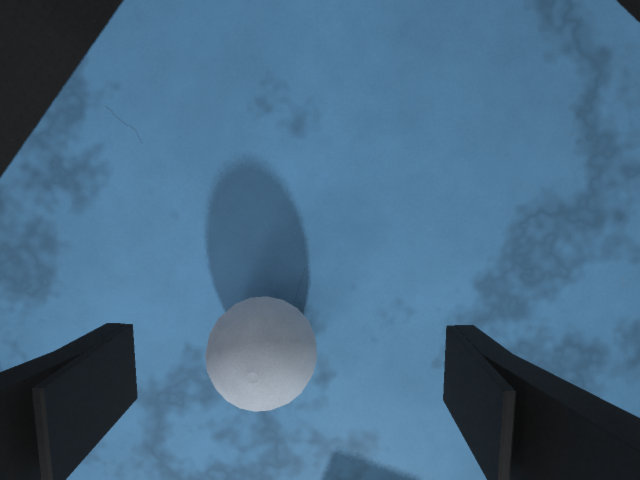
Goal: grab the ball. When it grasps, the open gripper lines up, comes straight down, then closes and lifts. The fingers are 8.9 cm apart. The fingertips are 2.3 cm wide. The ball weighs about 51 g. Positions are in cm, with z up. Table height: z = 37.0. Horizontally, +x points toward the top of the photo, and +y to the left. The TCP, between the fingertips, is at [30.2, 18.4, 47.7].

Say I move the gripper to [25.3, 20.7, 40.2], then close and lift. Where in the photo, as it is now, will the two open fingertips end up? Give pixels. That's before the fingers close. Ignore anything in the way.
[168, 389] and [349, 390]

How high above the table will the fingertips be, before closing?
3.2 cm

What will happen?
It's held firmly, and lifts cleanly.
